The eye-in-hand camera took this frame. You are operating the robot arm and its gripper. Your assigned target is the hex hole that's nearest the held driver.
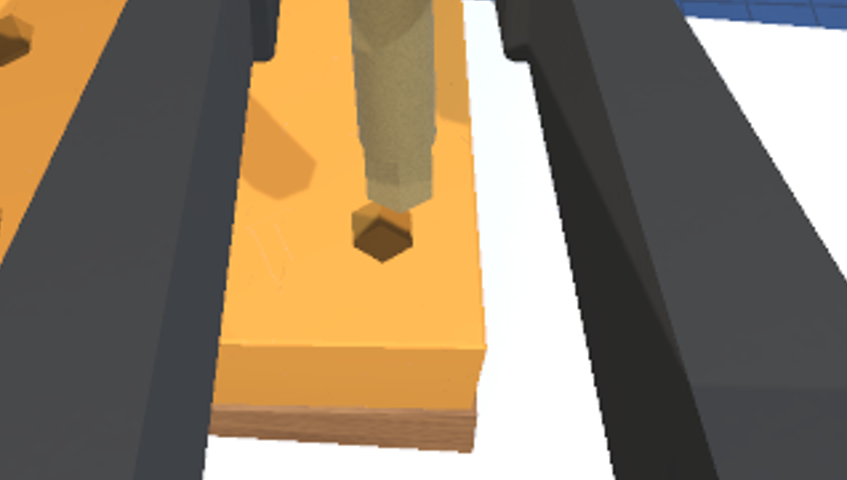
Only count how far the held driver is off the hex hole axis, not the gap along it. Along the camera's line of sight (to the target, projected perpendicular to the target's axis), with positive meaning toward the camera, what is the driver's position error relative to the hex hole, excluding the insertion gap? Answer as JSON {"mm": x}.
{"mm": 2.2}
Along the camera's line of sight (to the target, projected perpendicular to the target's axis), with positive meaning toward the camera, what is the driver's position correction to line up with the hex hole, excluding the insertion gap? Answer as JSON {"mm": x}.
{"mm": -2.2}
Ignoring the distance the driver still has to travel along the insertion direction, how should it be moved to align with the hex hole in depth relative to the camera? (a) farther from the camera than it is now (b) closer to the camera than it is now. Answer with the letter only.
a
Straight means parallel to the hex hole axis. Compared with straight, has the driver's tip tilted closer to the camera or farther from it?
Closer to the camera.
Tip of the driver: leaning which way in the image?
Right
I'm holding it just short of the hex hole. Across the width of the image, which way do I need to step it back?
To the left.
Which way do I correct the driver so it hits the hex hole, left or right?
left
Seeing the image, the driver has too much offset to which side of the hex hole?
The right
